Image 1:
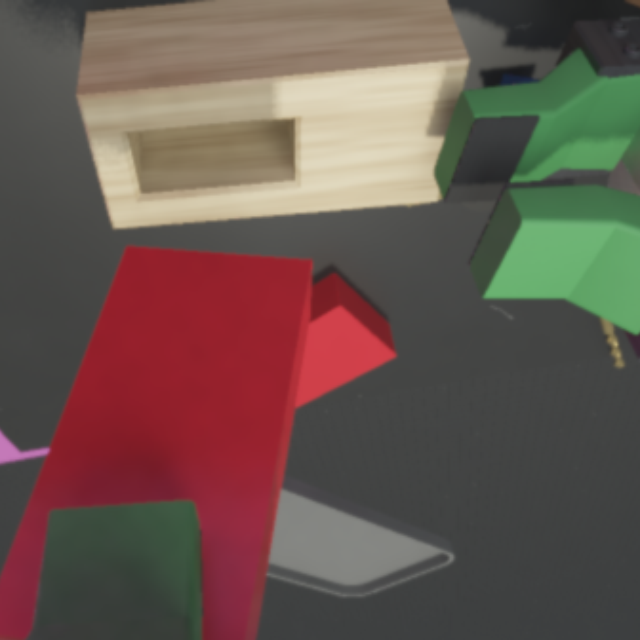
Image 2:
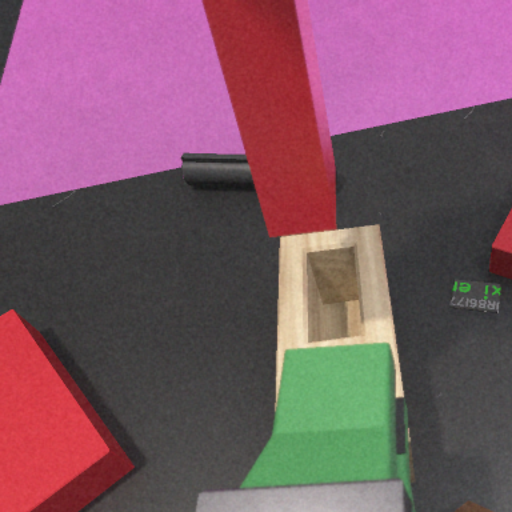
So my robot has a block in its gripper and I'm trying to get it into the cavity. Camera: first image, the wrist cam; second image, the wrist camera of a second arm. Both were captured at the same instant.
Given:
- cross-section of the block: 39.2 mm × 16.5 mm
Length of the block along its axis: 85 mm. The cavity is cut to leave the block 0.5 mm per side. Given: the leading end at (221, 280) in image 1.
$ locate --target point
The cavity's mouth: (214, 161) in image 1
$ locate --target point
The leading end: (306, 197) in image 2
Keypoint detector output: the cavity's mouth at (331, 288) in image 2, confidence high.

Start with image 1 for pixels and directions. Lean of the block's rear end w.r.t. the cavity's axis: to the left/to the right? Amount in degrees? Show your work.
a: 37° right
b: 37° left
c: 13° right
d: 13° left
Leading end at (221, 280)
50 mm back along its center line: (168, 478)
If it were straight, that would be at (230, 482)
The difference has a component of 61.8 px to the left
At about 5.57 px/mm, that's 61.8 / 5.57 = 11.1 mm
Its rear end leans asin(11.1 / 50) = 13° that way, so its leading end points to the right
Final answer: d
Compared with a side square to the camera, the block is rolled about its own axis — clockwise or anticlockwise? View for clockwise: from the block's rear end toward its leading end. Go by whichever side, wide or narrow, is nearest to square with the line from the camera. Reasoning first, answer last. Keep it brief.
Across its leading end, its midline runs from (136, 273) to (309, 287)
Square to the camera, that would run from (135, 255) to (305, 305)
So it's rolled about 16° anticlockwise
Final answer: anticlockwise
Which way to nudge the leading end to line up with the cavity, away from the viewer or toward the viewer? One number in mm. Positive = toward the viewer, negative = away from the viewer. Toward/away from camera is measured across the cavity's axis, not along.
0.0
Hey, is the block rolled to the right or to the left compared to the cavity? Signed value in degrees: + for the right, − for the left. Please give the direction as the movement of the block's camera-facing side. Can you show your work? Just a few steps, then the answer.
Across its leading end, its midline runs from (136, 273) to (309, 287)
Matched to the cavity, that would run from (136, 273) to (309, 287)
So it's rolled about 0°
Final answer: 0
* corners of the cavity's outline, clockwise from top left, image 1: (126, 136), (295, 121), (295, 184), (140, 197)
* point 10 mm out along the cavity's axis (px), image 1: (215, 187)
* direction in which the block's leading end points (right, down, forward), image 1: [0.18, -0.84, 0.51]
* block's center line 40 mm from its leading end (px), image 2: (271, 37)
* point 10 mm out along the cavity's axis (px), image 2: (326, 269)
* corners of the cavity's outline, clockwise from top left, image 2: (305, 250), (353, 244), (361, 333), (307, 340)
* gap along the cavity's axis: 40.9 mm
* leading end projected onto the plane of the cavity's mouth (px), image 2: (331, 289)
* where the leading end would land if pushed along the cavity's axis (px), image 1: (215, 161)
